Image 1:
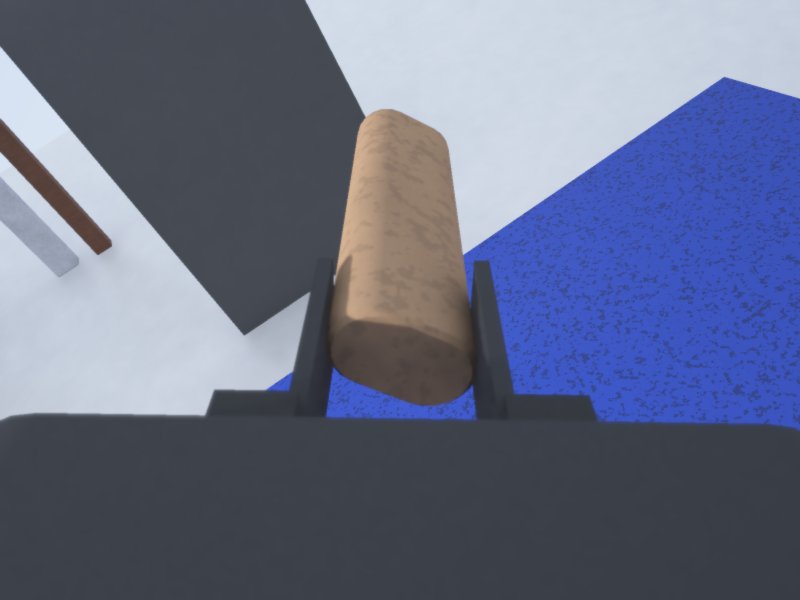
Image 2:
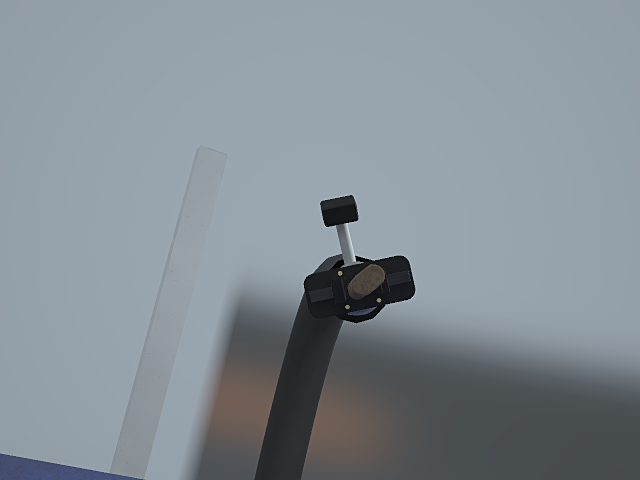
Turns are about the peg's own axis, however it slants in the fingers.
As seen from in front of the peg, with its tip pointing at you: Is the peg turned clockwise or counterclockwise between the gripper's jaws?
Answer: counterclockwise
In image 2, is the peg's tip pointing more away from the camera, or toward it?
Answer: toward
